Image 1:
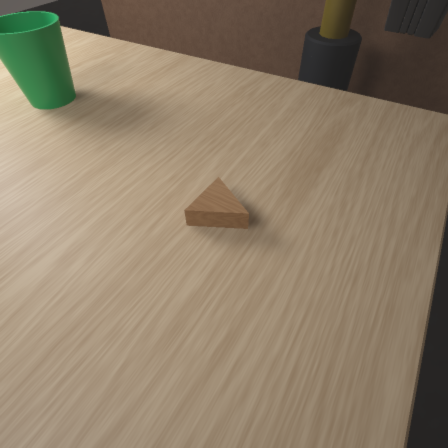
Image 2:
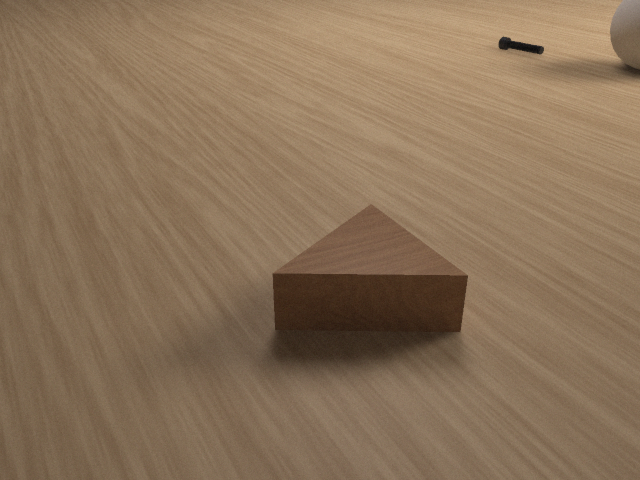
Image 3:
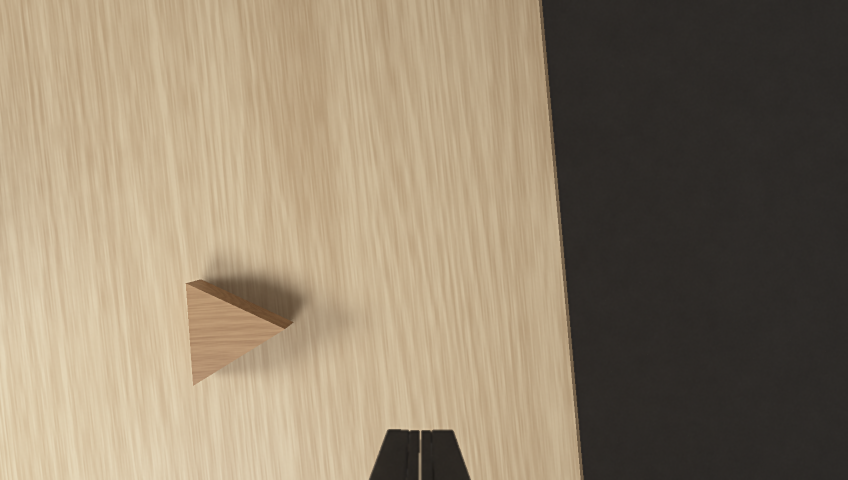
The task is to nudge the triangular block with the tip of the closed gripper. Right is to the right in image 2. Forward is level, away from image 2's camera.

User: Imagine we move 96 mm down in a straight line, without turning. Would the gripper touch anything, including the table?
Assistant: No
